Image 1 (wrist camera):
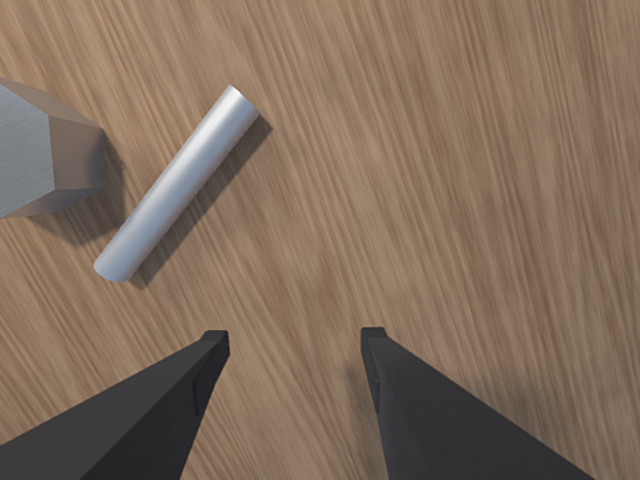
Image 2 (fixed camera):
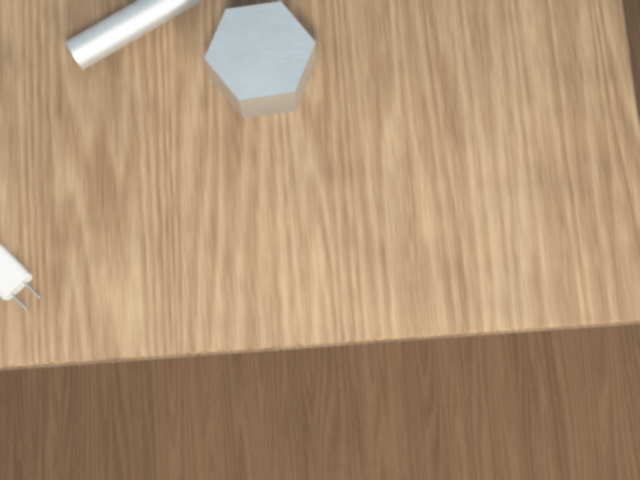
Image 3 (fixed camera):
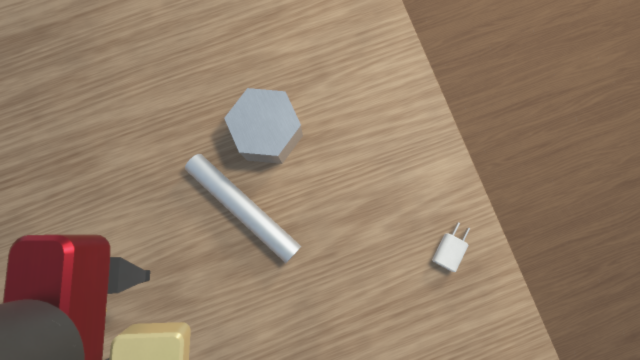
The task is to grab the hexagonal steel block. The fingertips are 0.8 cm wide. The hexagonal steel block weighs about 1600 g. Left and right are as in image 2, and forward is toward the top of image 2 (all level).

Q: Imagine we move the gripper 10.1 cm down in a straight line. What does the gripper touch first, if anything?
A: Nothing
